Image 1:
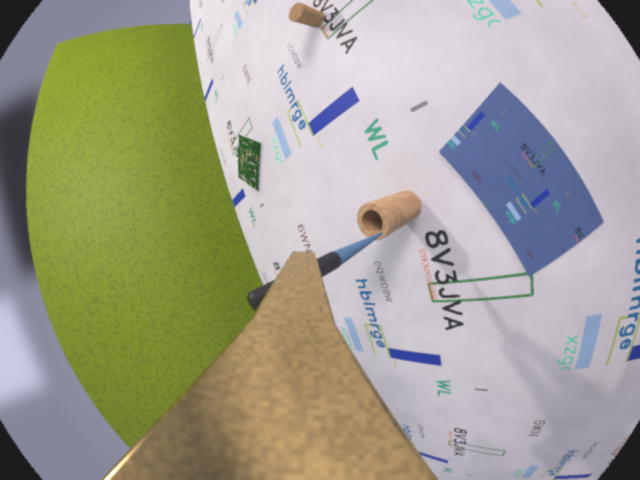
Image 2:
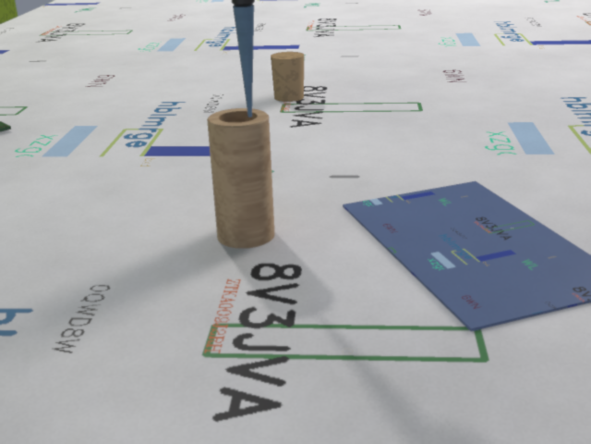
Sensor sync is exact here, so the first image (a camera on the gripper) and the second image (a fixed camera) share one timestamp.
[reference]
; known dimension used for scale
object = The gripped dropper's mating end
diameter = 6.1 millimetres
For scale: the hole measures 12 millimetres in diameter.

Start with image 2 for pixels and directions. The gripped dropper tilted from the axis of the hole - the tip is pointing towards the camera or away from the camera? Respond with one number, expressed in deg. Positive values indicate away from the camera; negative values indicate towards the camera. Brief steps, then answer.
Tip at (250, 116)
30 mm back along its center line: (243, 13)
If it were straight, that would be at (243, 13)
The difference has a component of 0.1 px towards the camera
At about 0.61 px/mm, that's 0.1 / 0.61 = 0.2 mm
Its rear end leans asin(0.2 / 30) = 0° that way
So: 0
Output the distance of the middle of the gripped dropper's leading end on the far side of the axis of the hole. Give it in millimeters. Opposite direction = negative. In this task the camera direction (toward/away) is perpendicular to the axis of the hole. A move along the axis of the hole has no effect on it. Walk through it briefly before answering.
Image 2: tip at (250, 116), hole at (238, 116)
Image 1: tip at (381, 233), hole at (372, 221)
Let g be the gap along the axis, d the offset away from image 2's camera, and s the offset to the right in image 2
s ≈ 3.7 mm
In image 2 it looks -0.1 mm out along the axis: 0.96 g + 0.29 d = -0.1
In image 1 it looks 6.7 mm across the axis (down is positive): -1.0 d - 0.04 s = 6.7
Solving: g = 2.0 mm, d = -6.8 mm
So: -6.8
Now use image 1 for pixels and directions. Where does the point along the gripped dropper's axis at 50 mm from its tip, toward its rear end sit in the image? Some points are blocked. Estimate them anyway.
(298, 279)
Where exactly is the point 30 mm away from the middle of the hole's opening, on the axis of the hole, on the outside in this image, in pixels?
(329, 241)
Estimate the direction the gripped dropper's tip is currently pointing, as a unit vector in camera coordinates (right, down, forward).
[0.71, -0.31, 0.63]
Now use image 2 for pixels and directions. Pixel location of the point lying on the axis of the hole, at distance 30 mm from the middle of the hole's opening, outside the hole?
(231, 16)
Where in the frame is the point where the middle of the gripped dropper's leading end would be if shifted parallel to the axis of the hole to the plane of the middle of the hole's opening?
(250, 122)
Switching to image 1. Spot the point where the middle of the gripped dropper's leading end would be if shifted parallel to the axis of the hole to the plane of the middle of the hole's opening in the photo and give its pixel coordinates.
(383, 232)
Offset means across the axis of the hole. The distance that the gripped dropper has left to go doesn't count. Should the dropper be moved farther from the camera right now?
Yes
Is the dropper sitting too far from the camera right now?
No
